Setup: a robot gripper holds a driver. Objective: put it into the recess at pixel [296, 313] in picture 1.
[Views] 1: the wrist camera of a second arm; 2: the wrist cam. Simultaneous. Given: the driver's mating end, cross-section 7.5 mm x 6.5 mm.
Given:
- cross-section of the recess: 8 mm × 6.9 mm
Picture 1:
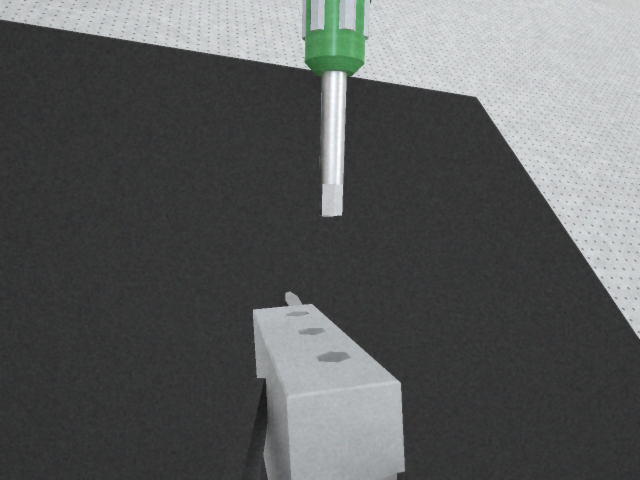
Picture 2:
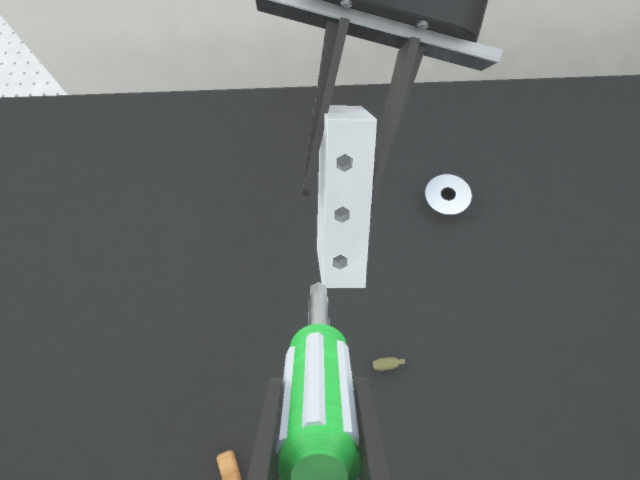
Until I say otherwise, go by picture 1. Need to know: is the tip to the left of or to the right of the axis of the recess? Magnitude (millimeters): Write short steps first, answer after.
Tip at (330, 216), recess at (296, 313)
Gap along the axis ≈ 29.9 mm
Pushed straight in, it lands at (335, 311)
Its miss has a component of 38.6 px to the right
Scale that way ≈ 3.19 px/mm
Offset = 38.6 / 3.19 = 12.1 mm
Final answer: right, 12.1 mm
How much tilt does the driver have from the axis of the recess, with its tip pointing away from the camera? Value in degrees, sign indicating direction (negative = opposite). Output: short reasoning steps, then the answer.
Tip at (330, 216)
50 mm back along its center line: (334, 48)
If it were straight, that would be at (321, 52)
The difference has a component of 4.8 px nearer to the camera
At about 1.19 px/mm, that's 4.8 / 1.19 = 4.0 mm
Its back end leans asin(4.0 / 50) = 5° that way, so its tip points further from the camera
Final answer: 5
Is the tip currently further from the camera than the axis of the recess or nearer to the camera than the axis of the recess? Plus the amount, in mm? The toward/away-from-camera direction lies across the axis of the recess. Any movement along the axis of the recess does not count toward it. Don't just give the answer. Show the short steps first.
Picture 1: tip at (330, 216), recess at (296, 313)
Picture 2: tip at (318, 290), recess at (340, 262)
Let g be the gap along the axis, d the offset away from picture 1's camera, and s the offset to the right in picture 1
s ≈ 12.1 mm
In picture 1 it looks 29.2 mm out along the axis: 0.98 g + 0.21 d - 0.01 s = 29.2
In picture 2 it looks 8.9 mm out along the axis: 0.45 g + 0.81 d - 0.39 s = 8.9
Solving: g = 29.9 mm, d = 0.2 mm
Final answer: further, 0.2 mm
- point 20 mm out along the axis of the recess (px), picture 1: (293, 250)
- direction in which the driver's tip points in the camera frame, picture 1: [-0.02, 0.99, 0.13]
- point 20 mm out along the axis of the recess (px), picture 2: (344, 282)
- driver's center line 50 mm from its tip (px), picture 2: (318, 357)
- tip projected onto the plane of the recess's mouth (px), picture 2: (314, 258)
